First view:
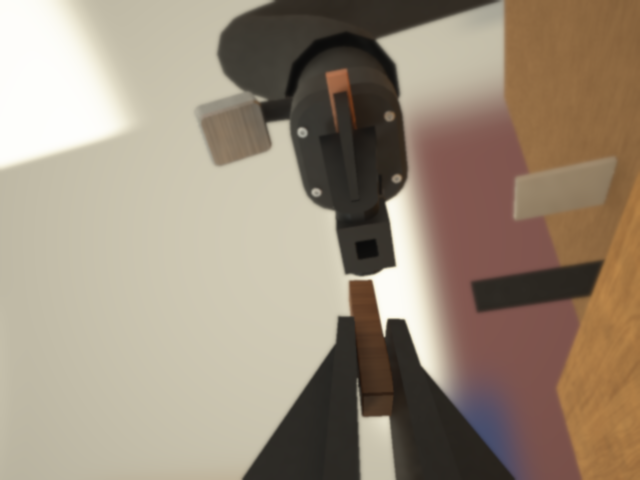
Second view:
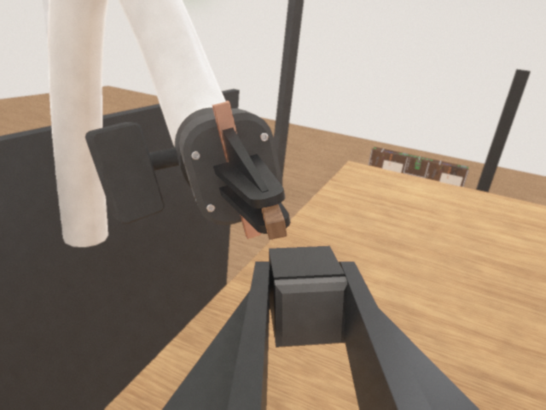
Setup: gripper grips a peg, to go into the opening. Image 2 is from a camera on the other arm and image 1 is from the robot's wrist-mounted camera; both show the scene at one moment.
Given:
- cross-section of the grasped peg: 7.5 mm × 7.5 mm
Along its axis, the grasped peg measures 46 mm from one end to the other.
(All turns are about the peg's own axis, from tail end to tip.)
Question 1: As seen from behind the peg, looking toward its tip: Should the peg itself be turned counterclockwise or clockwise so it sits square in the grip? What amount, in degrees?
clockwise, 2°
